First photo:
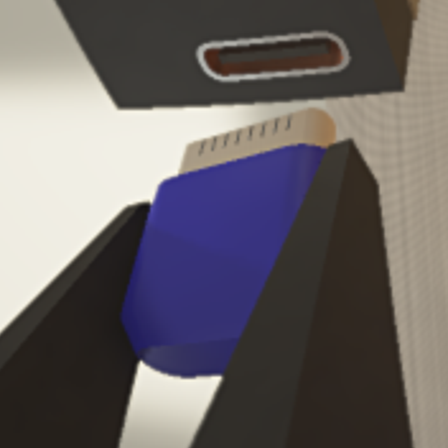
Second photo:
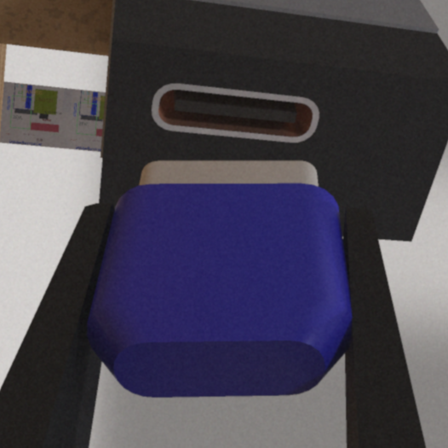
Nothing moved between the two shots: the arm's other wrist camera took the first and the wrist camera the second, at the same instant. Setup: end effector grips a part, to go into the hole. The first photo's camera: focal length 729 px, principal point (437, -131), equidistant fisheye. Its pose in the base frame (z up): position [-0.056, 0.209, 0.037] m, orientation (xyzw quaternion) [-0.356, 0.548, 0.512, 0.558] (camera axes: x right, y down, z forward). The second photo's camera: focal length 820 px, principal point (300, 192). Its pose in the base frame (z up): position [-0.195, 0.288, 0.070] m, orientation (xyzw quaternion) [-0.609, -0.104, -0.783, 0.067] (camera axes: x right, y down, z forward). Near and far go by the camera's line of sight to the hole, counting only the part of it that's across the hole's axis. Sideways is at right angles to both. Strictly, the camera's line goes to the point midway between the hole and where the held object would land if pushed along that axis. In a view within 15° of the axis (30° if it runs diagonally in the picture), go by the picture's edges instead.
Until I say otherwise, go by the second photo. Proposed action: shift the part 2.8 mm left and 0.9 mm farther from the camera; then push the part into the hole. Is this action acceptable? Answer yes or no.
No. That move goes the wrong way. Swing the part's back end 6 degrees right, pivoting on its leading end. Roll it 10 degrees clockwise, as seen from its back end. Move the part 2.8 mm right and 0.9 mm farther from the camera. Then push it straight in.
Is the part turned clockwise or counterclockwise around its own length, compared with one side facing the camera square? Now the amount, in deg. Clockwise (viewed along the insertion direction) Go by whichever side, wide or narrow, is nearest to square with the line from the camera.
4 degrees counterclockwise
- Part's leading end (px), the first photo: (257, 139)
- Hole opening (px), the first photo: (270, 57)
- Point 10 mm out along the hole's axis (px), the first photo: (257, 93)
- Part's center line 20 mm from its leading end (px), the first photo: (240, 234)
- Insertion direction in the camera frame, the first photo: [0.06, -0.45, 0.89]
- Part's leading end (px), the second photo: (230, 178)
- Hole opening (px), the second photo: (236, 113)
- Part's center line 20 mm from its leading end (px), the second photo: (225, 257)
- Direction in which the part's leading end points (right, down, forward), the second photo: [-0.04, -0.58, 0.82]
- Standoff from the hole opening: 21.3 mm
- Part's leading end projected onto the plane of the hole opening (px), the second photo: (221, 111)
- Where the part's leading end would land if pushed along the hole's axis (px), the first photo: (285, 56)
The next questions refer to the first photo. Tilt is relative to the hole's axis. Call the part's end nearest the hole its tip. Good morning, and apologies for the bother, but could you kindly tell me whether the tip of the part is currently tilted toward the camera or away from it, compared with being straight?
Away
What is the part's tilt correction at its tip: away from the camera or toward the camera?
The tip needs 3° toward the camera.
